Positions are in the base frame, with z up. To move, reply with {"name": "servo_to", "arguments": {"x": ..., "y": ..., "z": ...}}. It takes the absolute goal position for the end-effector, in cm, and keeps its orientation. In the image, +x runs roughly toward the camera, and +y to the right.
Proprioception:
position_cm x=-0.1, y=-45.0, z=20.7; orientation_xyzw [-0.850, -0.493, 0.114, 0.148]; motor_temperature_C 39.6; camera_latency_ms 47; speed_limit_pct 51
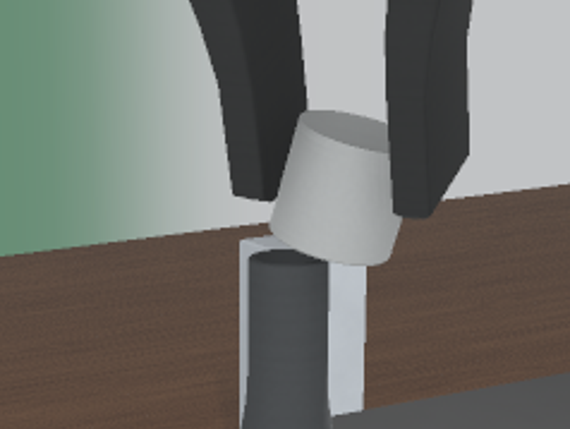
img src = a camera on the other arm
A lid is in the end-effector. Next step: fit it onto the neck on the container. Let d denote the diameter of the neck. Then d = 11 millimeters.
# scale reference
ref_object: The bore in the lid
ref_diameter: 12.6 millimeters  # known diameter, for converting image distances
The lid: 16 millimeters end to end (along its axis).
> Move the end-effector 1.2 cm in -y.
{"name": "servo_to", "arguments": {"x": -0.1, "y": -46.2, "z": 20.7}}
